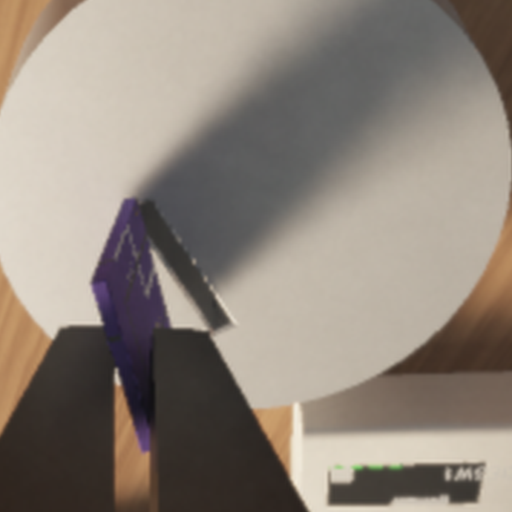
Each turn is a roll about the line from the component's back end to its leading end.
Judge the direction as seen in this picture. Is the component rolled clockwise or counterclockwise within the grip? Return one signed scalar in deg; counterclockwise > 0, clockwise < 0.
+18
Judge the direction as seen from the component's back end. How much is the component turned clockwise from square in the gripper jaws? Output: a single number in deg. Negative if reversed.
-18
